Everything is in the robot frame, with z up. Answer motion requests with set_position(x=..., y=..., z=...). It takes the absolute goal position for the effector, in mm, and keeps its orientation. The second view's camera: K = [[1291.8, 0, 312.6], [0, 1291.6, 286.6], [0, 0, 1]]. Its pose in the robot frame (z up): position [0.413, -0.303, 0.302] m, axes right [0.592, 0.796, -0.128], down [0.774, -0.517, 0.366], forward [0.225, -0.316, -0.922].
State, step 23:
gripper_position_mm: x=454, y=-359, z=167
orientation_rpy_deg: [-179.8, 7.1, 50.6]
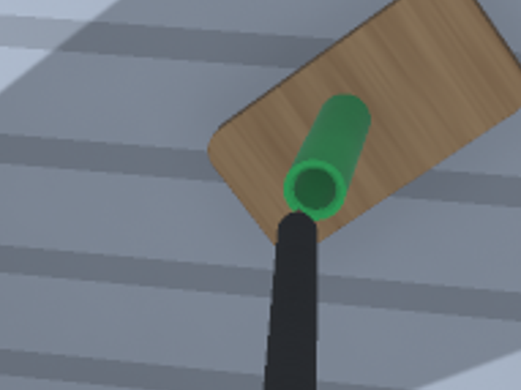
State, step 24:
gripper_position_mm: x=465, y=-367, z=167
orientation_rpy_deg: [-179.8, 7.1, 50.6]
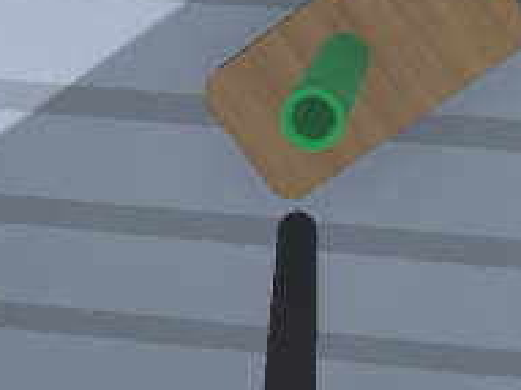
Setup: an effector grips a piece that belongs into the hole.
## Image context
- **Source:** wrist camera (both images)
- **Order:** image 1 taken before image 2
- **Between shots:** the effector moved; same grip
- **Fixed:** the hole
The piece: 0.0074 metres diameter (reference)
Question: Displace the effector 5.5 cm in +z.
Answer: set_position(x=465, y=-367, z=222)
